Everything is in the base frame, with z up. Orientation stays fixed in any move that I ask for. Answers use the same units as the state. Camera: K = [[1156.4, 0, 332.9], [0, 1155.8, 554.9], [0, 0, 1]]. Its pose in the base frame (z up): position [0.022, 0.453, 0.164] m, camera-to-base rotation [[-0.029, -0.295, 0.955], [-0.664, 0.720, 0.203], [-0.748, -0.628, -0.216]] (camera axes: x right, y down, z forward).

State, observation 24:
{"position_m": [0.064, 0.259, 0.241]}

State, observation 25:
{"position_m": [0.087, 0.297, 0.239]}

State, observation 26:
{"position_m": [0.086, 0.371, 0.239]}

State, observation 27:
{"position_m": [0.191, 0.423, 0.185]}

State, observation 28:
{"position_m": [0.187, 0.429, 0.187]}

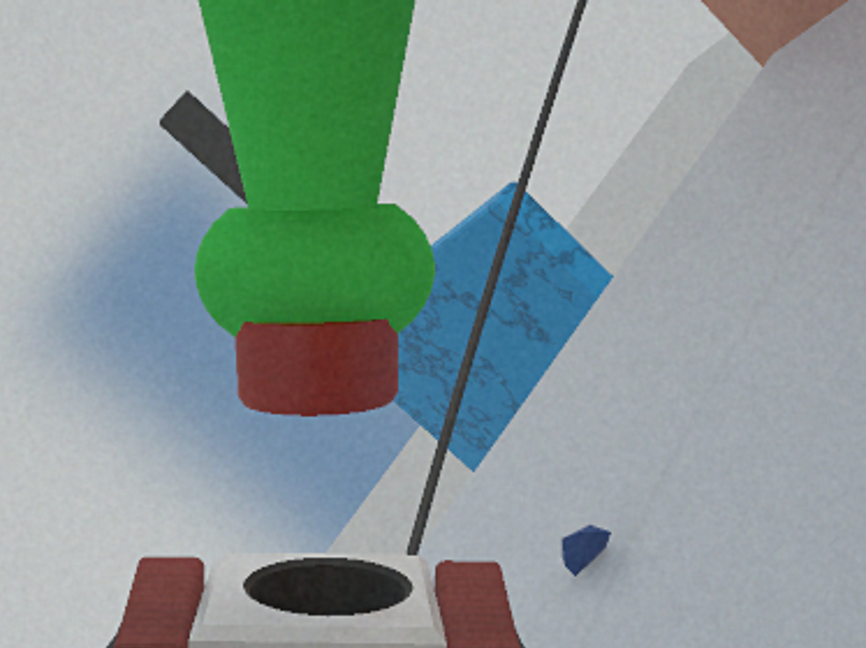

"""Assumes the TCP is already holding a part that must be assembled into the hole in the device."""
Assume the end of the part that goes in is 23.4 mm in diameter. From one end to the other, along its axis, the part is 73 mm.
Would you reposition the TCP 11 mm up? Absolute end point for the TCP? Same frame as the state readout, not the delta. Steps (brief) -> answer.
Now at [0.187, 0.429, 0.187]
Move by [0.000, 0.000, 0.011]
x: 0.187 + 0.000 = 0.187
y: 0.429 + 0.000 = 0.429
z: 0.187 + 0.011 = 0.198
Answer: [0.187, 0.429, 0.198]
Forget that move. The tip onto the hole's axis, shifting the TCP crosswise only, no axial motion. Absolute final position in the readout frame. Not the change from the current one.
[0.186, 0.428, 0.186]
